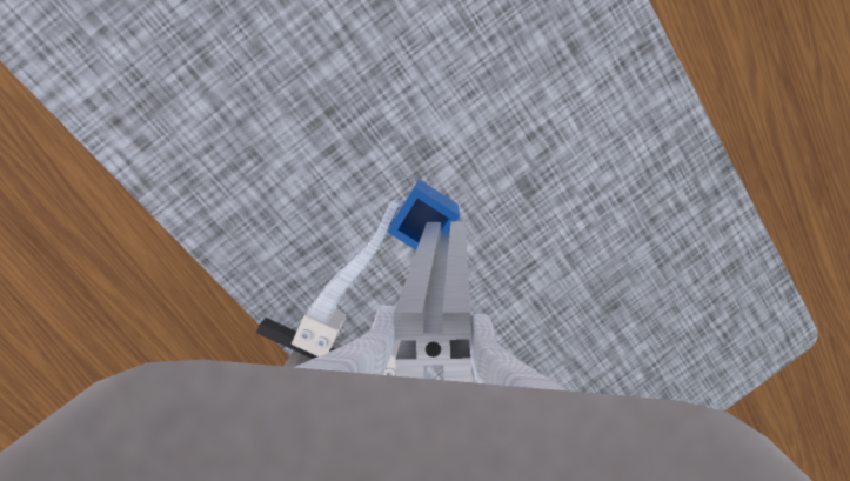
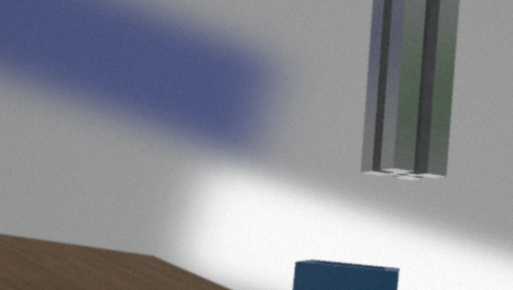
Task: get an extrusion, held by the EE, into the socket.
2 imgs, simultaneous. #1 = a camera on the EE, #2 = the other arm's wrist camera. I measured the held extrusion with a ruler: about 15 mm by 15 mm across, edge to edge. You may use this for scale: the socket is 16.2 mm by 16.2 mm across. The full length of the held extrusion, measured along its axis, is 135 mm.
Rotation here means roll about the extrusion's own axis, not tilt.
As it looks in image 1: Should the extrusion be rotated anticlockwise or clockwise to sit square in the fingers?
Clockwise
